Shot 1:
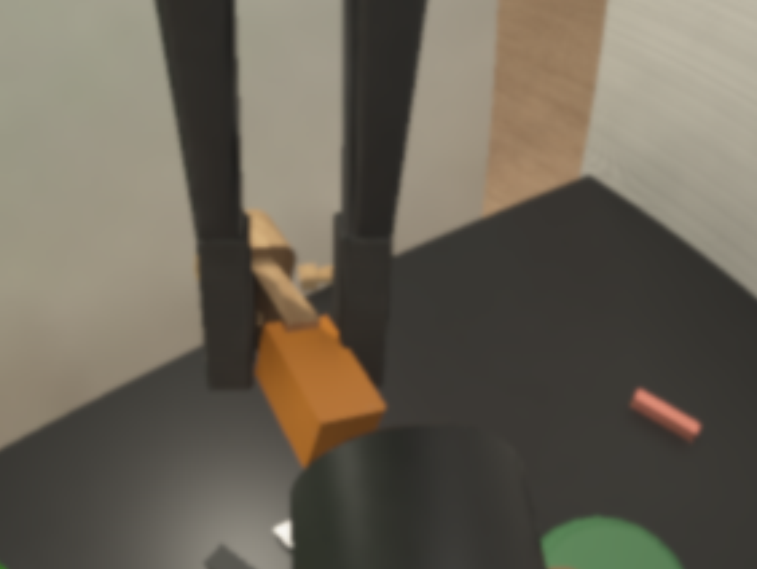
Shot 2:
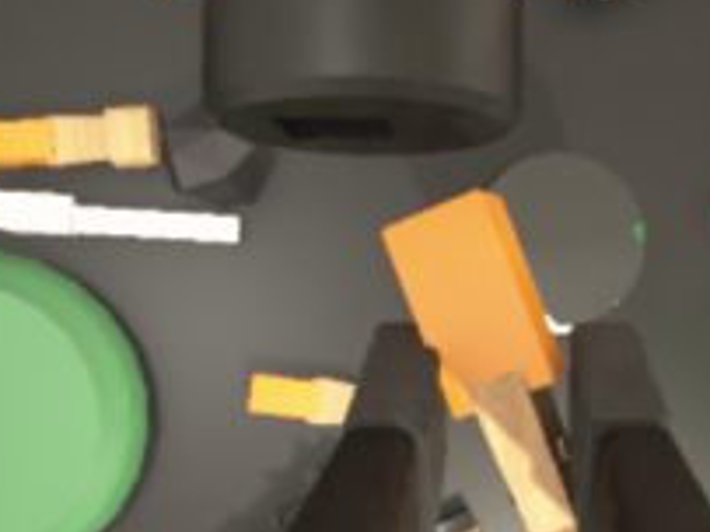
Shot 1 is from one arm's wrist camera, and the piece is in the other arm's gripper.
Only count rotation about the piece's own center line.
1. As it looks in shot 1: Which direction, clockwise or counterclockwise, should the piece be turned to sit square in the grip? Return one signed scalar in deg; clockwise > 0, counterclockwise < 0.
-11
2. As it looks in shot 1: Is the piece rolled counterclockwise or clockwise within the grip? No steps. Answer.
Clockwise
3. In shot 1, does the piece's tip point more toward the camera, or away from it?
Toward
